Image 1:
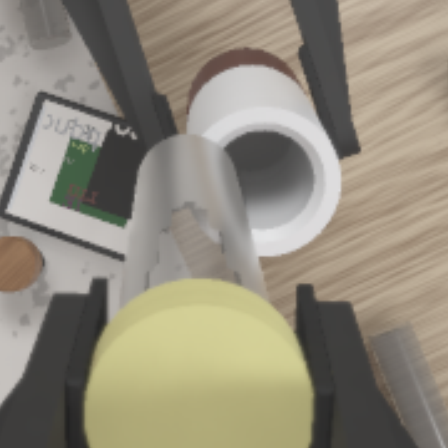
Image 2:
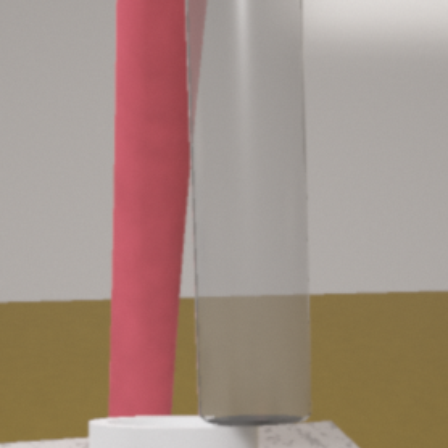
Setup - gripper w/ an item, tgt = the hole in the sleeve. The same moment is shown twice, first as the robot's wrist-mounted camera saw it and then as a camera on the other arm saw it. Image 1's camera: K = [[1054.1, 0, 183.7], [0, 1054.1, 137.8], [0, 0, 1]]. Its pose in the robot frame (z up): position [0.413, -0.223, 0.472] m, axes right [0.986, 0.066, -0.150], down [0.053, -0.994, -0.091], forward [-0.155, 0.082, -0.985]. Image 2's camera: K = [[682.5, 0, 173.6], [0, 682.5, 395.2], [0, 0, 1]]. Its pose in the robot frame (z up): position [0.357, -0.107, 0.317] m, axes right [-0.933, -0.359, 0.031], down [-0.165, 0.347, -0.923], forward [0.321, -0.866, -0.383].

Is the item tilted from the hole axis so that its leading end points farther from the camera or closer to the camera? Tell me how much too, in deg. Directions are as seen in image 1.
3 deg farther
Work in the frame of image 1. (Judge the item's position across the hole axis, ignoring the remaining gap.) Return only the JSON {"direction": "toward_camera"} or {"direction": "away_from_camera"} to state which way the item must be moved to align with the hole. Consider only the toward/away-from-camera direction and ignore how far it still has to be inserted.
{"direction": "away_from_camera"}
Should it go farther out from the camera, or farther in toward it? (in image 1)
Farther out from the camera, 2.0 mm.
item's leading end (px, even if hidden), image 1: (187, 182)
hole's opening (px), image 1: (263, 183)
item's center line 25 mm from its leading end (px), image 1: (188, 215)
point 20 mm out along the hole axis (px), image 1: (270, 214)
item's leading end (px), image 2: (254, 419)
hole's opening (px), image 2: (174, 421)
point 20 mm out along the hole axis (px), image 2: (174, 311)
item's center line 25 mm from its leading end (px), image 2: (250, 275)
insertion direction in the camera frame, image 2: [0.00, 1.00, 0.03]
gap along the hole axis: 0.6 mm
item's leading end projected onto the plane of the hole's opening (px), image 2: (254, 423)
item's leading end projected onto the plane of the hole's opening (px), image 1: (187, 181)
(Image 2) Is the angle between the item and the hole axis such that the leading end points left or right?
right
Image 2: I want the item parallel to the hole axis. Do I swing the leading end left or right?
left
